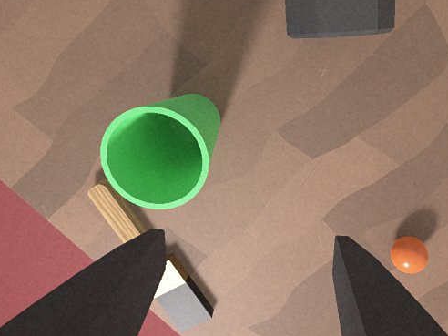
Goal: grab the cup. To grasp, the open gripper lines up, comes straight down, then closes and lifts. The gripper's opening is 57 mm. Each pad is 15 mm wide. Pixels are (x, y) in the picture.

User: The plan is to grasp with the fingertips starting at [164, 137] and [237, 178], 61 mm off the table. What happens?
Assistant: It's held firmly, and lifts cleanly.
